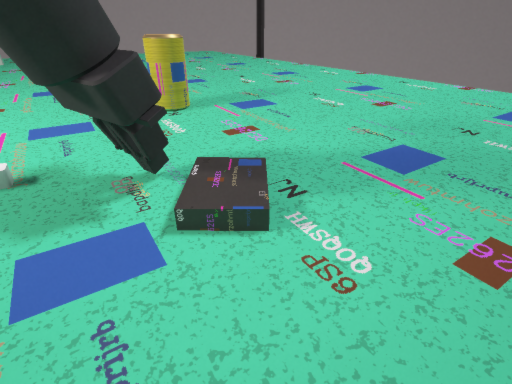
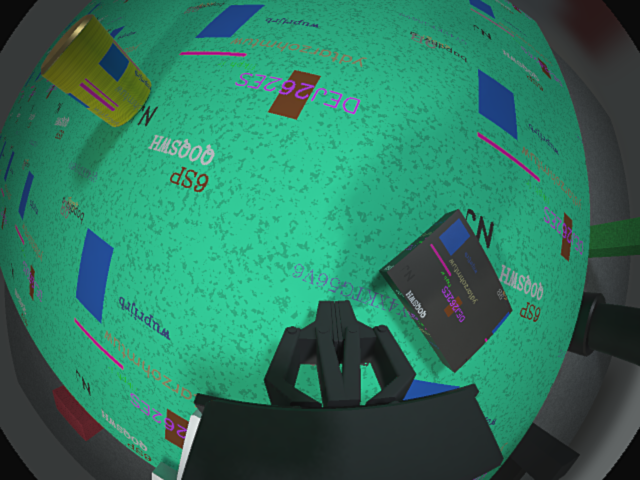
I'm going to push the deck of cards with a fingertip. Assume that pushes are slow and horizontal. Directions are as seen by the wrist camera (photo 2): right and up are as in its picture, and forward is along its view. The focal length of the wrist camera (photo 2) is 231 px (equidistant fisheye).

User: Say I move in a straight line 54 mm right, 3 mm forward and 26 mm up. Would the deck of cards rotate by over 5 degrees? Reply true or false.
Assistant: true

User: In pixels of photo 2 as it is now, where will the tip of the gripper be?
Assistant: (415, 270)

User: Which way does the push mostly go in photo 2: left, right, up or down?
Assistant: right

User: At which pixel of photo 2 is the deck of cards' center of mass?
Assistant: (454, 293)

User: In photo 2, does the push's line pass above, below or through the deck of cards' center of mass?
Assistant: Above it

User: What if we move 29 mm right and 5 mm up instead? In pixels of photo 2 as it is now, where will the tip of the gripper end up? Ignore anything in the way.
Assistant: (380, 304)

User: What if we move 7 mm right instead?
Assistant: (345, 313)
